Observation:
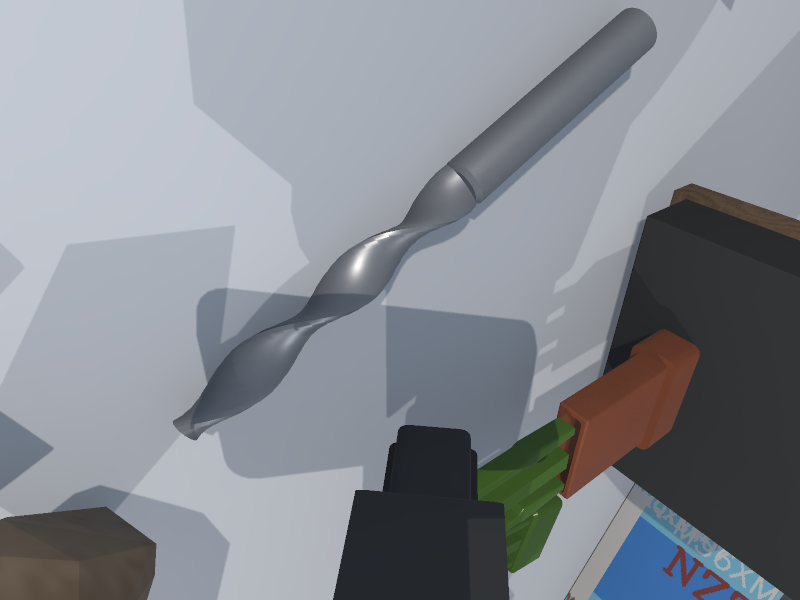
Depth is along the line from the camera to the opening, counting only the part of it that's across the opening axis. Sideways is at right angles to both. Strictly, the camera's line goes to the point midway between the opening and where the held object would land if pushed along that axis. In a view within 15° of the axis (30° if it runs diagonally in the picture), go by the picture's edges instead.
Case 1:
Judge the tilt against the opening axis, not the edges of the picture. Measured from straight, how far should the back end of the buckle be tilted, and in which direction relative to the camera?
3°, toward the camera
